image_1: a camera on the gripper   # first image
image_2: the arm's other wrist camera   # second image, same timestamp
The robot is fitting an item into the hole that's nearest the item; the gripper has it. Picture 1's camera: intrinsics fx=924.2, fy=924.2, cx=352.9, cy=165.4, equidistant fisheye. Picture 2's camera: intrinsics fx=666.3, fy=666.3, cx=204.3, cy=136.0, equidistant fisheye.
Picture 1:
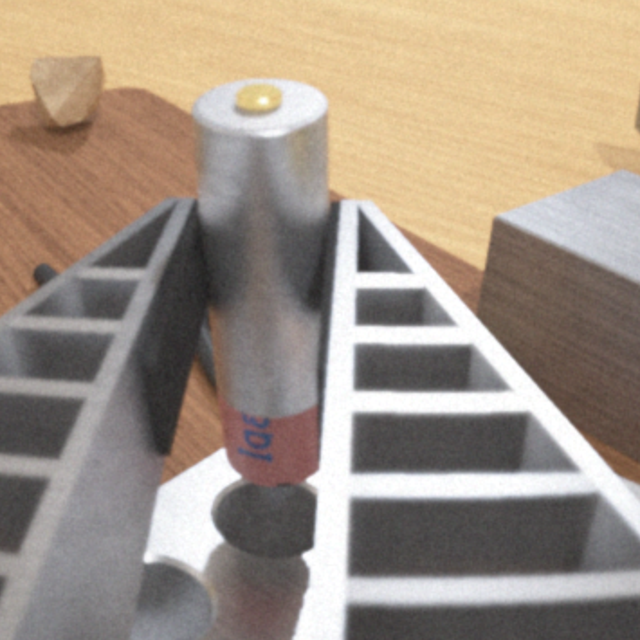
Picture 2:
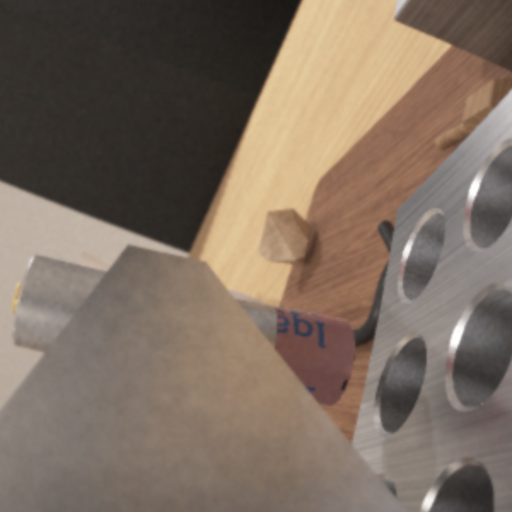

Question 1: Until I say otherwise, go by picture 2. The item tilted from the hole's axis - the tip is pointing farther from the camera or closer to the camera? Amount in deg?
3 degrees farther
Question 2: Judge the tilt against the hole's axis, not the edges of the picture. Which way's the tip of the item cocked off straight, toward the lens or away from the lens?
Away
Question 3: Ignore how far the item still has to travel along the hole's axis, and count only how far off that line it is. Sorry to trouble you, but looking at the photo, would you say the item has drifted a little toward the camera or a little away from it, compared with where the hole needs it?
away
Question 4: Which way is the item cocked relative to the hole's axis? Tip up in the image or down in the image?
up
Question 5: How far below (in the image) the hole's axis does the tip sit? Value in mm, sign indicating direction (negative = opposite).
0
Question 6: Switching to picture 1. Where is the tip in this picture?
(278, 449)
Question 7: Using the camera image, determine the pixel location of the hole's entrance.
(273, 513)
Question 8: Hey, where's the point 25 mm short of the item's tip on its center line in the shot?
(269, 299)
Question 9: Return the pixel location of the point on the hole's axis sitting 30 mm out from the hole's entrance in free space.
(286, 332)
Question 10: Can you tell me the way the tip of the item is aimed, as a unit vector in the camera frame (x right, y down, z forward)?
[-0.01, 0.89, 0.46]
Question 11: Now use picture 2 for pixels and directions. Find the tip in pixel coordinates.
(338, 362)
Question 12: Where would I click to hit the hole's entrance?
(398, 383)
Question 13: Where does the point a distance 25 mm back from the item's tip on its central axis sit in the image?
(184, 335)
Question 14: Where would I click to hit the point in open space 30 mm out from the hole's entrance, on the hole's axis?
(225, 329)
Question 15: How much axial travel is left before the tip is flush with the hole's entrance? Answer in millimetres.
11 mm
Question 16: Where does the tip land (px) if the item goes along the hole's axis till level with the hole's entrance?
(398, 380)
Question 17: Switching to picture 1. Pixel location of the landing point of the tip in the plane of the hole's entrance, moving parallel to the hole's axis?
(274, 509)
